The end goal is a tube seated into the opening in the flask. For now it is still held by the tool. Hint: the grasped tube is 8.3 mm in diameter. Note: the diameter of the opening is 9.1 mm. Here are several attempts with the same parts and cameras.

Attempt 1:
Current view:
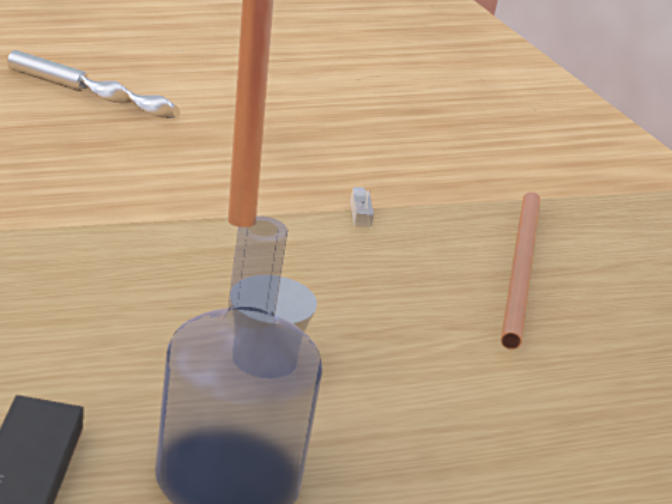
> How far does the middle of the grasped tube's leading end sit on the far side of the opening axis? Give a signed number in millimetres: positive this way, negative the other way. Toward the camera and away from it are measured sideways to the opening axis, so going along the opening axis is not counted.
-3.2

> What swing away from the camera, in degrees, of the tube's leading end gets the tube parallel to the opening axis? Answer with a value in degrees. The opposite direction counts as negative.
2

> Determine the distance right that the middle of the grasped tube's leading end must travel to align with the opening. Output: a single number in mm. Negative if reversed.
6.4

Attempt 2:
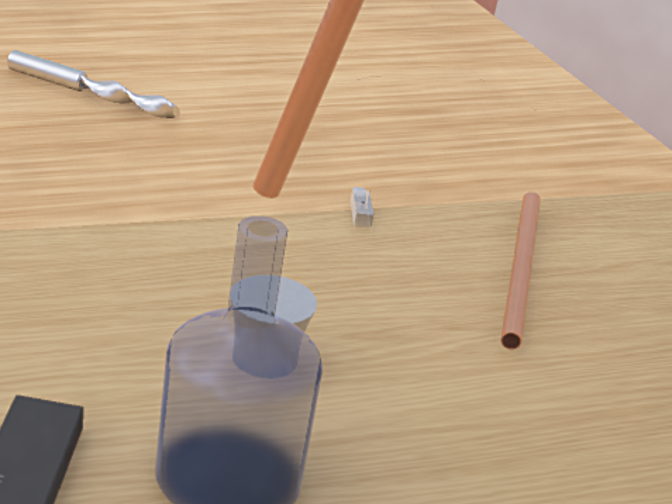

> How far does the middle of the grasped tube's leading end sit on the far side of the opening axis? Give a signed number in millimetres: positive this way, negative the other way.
3.4

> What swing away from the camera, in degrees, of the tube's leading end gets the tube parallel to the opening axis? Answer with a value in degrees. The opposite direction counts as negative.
-7

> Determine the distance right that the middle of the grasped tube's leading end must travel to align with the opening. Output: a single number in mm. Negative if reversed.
0.7

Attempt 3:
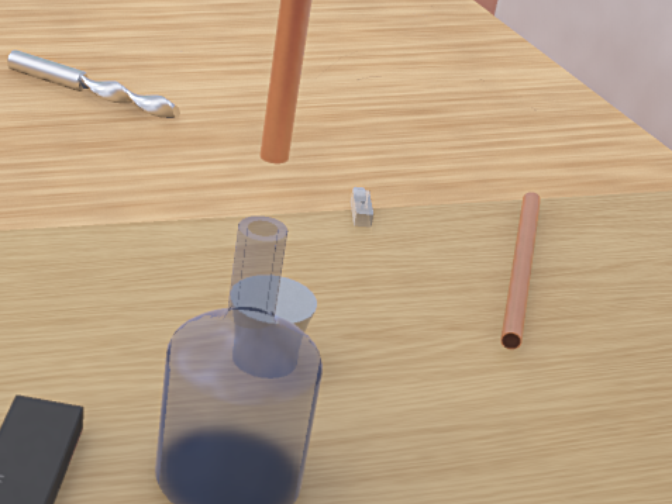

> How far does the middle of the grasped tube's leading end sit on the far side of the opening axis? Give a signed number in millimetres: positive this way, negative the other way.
0.2

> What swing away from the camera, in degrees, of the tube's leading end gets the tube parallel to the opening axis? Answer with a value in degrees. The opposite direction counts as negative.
0

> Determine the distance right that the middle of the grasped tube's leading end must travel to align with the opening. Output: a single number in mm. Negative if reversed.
-0.3

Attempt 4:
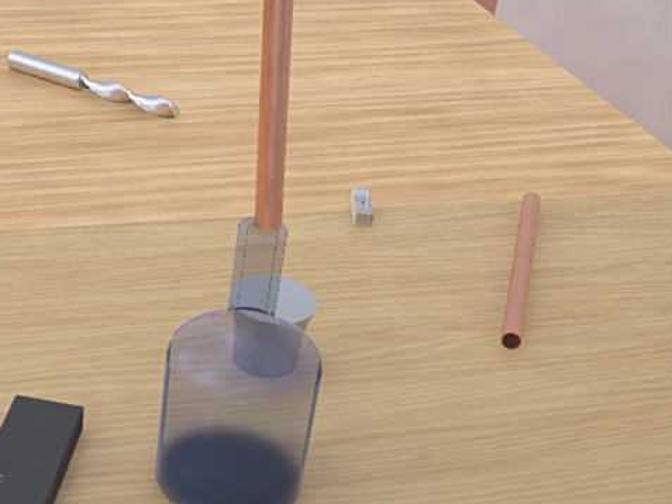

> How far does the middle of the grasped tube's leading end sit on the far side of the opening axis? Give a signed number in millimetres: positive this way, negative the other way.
0.8

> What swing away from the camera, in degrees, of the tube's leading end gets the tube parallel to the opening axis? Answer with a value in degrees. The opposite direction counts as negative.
10

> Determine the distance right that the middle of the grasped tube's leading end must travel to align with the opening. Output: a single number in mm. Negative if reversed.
-1.3
